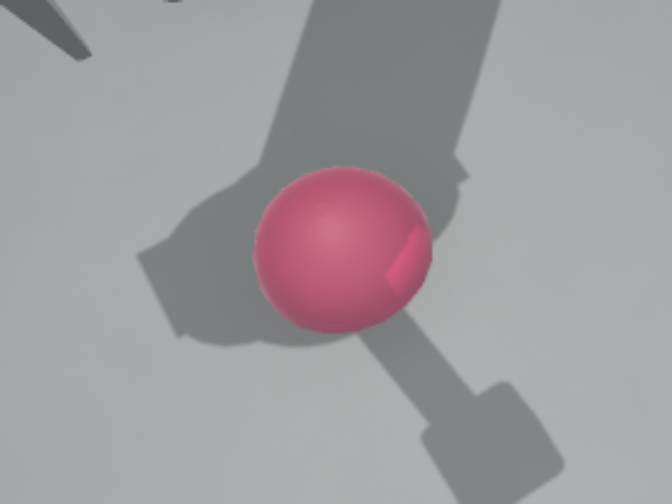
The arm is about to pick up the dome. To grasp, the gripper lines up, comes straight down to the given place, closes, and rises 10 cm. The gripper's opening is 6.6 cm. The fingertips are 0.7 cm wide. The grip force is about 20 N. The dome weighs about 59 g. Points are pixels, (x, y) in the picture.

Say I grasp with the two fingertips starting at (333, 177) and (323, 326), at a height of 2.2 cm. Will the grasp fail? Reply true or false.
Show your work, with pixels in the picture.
Way in: a finger hits the dome at (323, 171).
Answer: true
